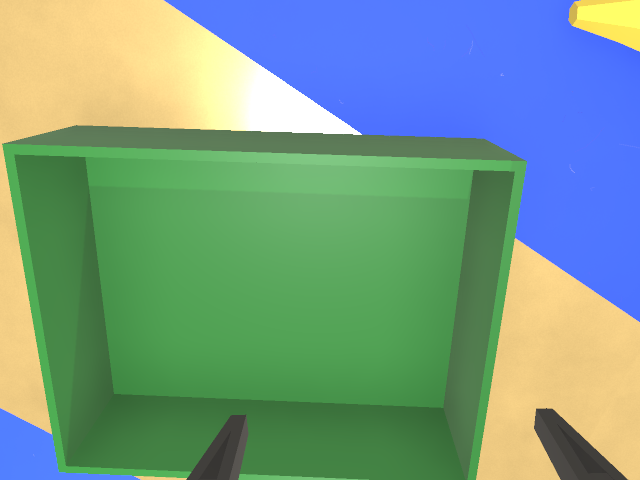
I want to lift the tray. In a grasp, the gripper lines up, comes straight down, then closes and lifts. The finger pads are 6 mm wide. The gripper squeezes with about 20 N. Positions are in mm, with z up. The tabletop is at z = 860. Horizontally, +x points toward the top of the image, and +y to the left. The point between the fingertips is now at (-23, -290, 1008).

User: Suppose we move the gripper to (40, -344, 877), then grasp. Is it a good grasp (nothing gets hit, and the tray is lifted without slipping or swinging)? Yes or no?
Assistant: No

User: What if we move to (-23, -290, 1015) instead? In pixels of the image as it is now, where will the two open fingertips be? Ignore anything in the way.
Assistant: (243, 442) and (545, 436)

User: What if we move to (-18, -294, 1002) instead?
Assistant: (265, 391) and (544, 385)

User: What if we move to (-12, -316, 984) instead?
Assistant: (350, 338) and (603, 331)

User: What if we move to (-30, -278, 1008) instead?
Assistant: (202, 447) and (483, 441)

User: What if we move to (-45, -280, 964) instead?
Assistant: (243, 390) and (450, 385)
